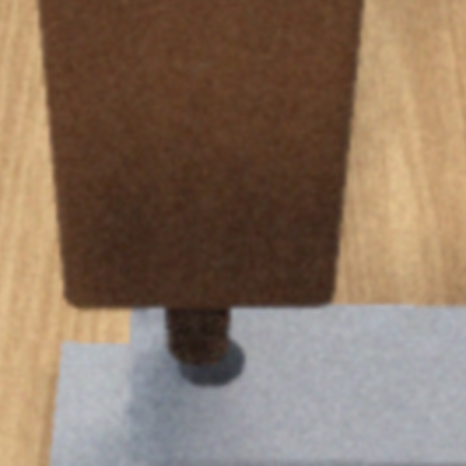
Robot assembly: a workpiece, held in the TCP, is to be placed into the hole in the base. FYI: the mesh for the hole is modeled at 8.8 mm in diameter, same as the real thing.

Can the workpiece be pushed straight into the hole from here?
Not yet. Tilt the workpiece's upper end 3 deg towards the camera, pivoting on its tip. Shift the workpiece 1.5 mm right. Then push it straight in.
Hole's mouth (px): (210, 359)
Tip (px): (198, 344)
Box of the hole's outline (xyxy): [175, 332, 245, 387]
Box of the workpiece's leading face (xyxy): [166, 321, 229, 367]
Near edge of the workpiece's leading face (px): (197, 368)
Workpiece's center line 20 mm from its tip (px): (198, 223)
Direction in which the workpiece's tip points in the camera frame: [-0.05, 0.62, 0.78]
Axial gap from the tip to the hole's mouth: 2.8 mm
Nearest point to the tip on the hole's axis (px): (210, 345)
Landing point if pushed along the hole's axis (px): (197, 358)
